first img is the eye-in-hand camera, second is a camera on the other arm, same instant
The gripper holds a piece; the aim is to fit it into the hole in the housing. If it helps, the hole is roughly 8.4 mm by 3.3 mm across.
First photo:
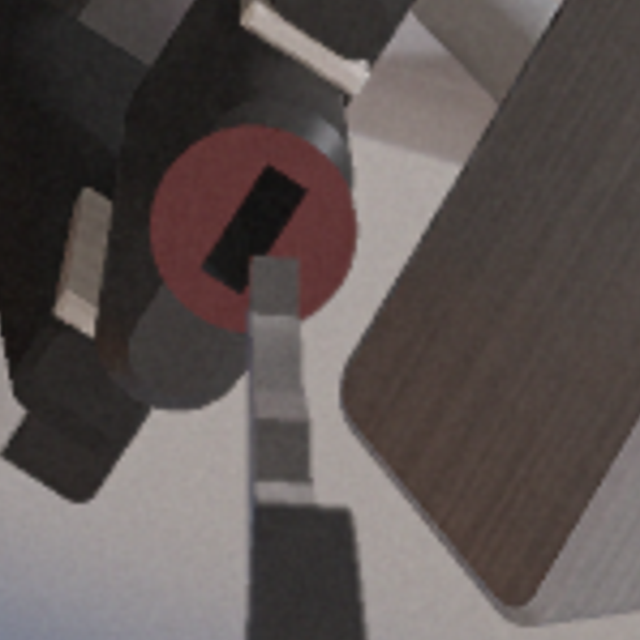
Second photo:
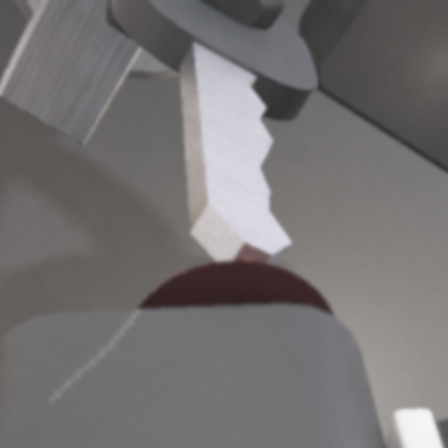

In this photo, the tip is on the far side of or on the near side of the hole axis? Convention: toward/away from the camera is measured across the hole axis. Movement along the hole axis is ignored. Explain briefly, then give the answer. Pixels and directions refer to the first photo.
The first photo: tip at [271, 284], hole at [254, 229]
The second photo: tip at [248, 262], hole at [231, 352]
Let g be the gap along the axis, d the offset away from the first photo's camera, and s the offset to the right in the first photo
s ≈ 1.0 mm
In the first photo it looks 3.0 mm out along the axis: 0.44 g + 0.9 d - 0.01 s = 3.0
In the second photo it looks 6.3 mm out along the axis: 0.63 g + 0.5 d + 0.59 s = 6.3
Solving: g = 10.5 mm, d = -1.8 mm
Answer: Near side
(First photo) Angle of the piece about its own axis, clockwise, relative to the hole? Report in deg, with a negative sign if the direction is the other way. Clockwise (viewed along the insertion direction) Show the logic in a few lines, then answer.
Across its tip, its midline runs from [249, 283] to [294, 286]
Matched to the hole, that would run from [252, 272] to [290, 296]
So it's rolled about 29° counterclockwise
Answer: -29
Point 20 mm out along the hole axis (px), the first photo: [257, 407]
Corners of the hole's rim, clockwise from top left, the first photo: [266, 162], [309, 190], [241, 295], [198, 268]
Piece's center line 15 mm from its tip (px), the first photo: [277, 435]
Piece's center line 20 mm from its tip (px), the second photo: [230, 132]
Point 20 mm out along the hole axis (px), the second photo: [214, 193]
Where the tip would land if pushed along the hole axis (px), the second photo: [261, 352]
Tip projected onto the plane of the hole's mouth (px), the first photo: [268, 203]
